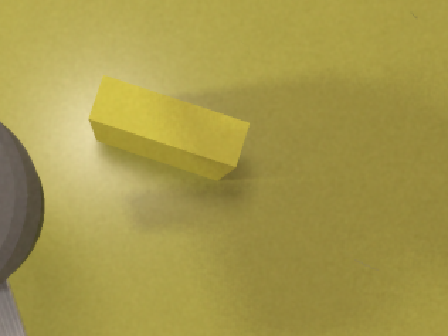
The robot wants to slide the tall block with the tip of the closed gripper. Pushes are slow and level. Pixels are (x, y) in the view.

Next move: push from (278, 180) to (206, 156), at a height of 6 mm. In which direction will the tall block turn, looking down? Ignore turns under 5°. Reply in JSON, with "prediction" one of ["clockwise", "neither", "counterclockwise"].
{"prediction": "neither"}
